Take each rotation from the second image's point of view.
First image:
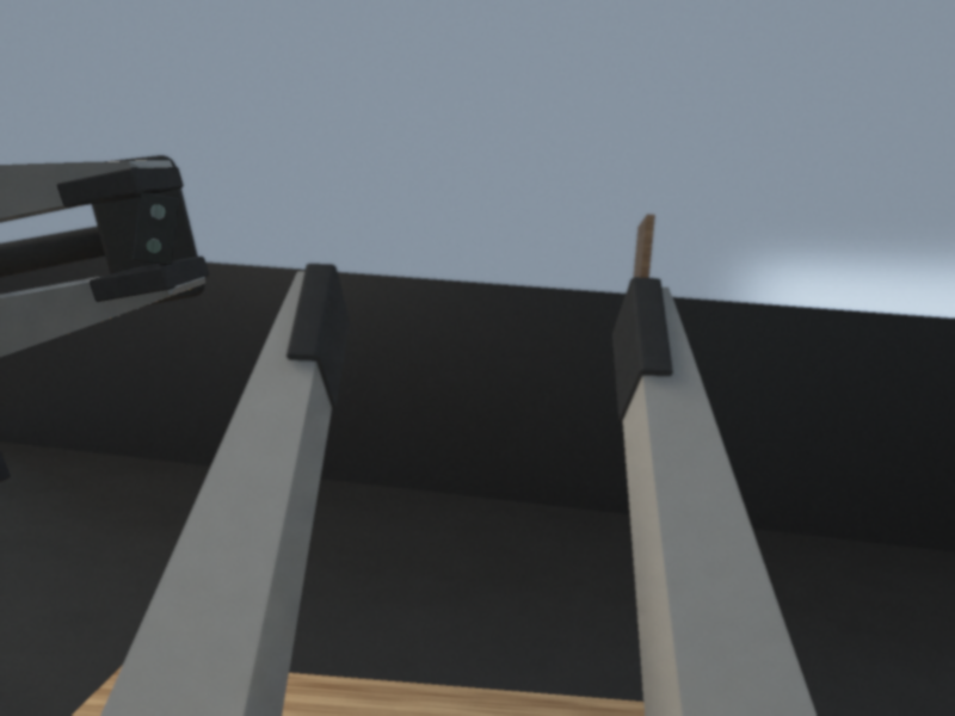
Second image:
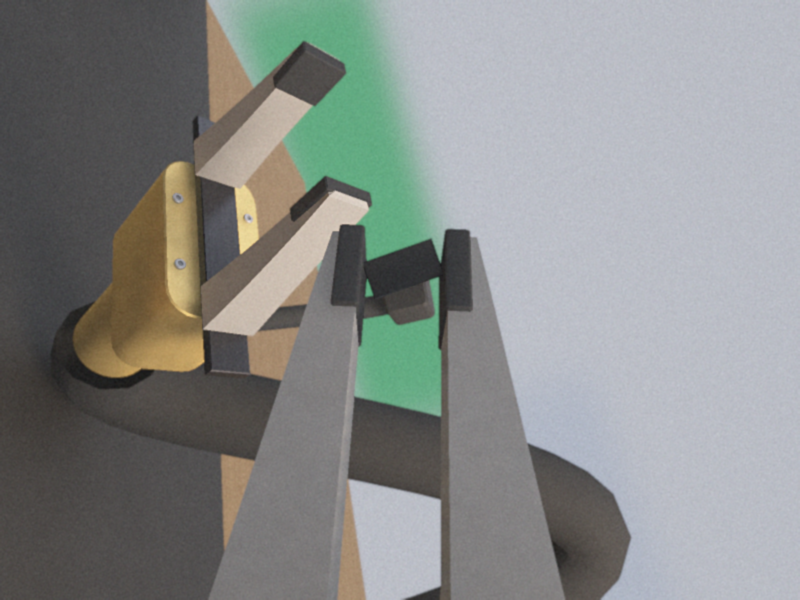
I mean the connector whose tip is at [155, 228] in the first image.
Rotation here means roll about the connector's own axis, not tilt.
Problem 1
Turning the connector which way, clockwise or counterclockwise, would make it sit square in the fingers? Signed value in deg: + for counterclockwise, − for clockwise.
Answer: -22
